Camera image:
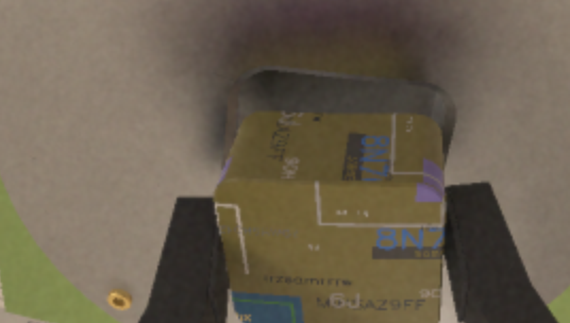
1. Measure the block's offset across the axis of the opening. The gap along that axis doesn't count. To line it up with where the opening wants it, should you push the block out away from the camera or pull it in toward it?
Pull in

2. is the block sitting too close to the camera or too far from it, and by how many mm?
too far from the camera, 1.8 mm

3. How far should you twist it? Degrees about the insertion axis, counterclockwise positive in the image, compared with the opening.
-10

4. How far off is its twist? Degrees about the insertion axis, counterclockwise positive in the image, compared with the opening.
+10

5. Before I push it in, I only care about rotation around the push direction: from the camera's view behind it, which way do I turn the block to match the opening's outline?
Clockwise

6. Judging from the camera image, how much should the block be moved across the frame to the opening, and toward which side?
1.5 mm toward the left

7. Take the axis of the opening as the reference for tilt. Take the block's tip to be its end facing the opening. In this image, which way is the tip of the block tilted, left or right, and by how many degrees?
Right, 8 degrees

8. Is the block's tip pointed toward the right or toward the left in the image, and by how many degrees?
Toward the right, 8°

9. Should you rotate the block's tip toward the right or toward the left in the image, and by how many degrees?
Toward the left, 8°
